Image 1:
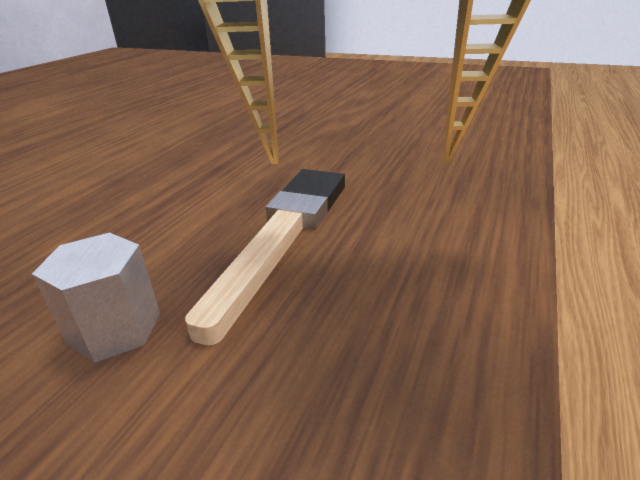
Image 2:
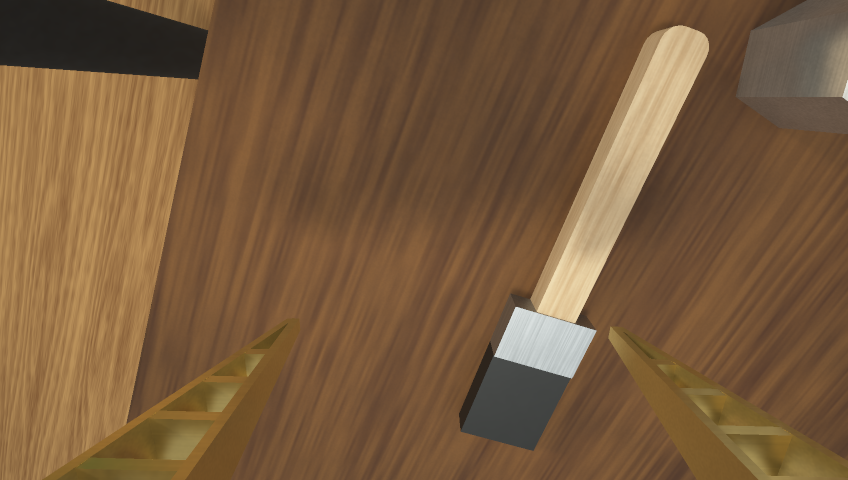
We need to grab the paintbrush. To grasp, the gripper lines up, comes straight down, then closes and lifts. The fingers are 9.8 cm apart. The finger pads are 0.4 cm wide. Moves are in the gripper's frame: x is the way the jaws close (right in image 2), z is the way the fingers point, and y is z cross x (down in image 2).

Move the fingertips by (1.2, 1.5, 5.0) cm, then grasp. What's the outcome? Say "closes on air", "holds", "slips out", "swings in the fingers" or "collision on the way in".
holds

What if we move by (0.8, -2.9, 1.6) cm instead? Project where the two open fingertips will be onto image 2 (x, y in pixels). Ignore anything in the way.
(333, 221) and (629, 228)

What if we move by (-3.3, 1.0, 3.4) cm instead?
(244, 301) and (489, 308)

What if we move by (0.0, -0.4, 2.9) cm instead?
(321, 276) and (580, 283)
